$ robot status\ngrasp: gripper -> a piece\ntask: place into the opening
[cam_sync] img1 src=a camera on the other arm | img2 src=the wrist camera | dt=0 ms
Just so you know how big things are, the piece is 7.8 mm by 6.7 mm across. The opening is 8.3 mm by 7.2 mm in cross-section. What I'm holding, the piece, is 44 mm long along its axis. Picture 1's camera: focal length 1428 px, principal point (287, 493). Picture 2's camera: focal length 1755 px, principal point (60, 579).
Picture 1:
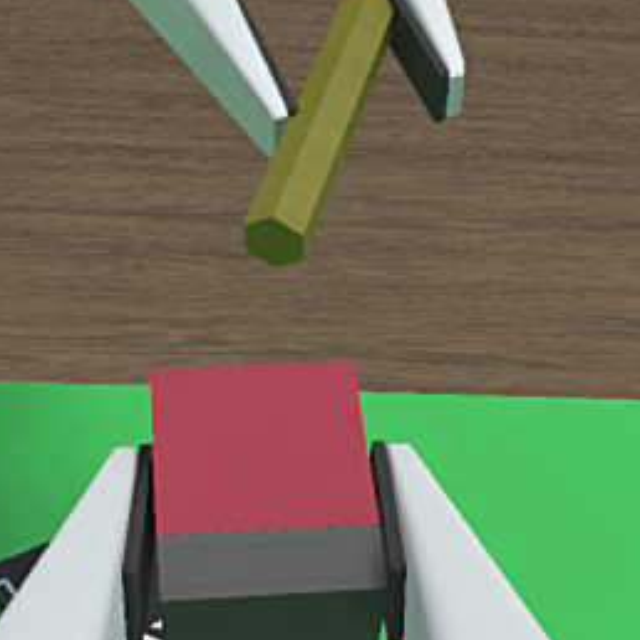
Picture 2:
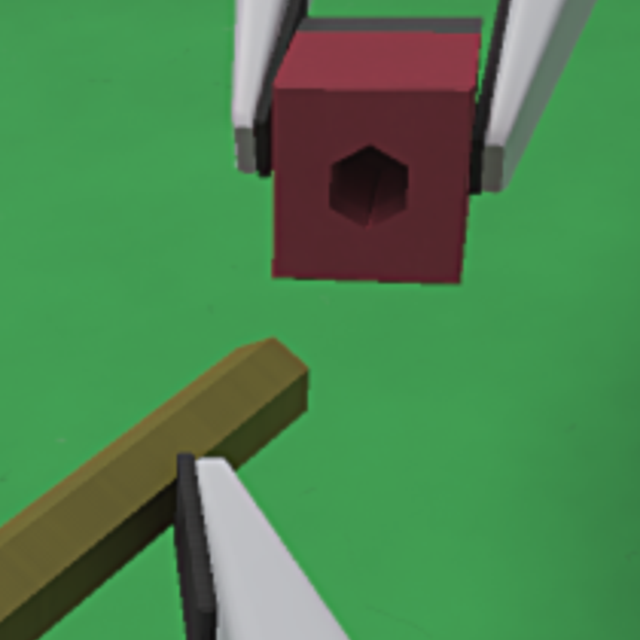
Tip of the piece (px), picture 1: (273, 243)
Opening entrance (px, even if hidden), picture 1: (249, 429)
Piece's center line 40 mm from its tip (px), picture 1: (362, 28)
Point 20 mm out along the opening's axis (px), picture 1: (234, 274)
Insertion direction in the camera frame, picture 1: [0.09, 0.81, -0.58]
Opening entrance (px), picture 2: (368, 187)
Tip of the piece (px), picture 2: (272, 378)
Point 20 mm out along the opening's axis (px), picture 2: (348, 268)
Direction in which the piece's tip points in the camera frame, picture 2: [0.57, -0.47, 0.68]
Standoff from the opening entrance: 0.0301 m
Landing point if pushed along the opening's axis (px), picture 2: (313, 243)
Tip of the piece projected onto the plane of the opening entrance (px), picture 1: (300, 463)
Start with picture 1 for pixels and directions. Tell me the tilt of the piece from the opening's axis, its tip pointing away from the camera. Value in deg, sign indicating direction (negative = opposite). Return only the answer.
-3
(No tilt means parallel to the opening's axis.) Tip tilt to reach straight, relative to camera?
3° away from the camera.
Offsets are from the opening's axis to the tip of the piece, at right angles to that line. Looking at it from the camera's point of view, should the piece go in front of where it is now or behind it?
front
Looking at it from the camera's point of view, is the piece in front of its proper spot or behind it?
behind
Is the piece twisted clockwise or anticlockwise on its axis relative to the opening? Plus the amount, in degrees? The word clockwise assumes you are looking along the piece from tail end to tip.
Clockwise, 3°
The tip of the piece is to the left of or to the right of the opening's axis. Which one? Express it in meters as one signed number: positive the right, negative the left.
0.0044
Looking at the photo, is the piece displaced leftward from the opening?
No
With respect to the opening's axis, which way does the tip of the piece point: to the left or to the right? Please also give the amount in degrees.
Left, 21°
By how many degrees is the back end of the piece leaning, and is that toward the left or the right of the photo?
21°, toward the right.
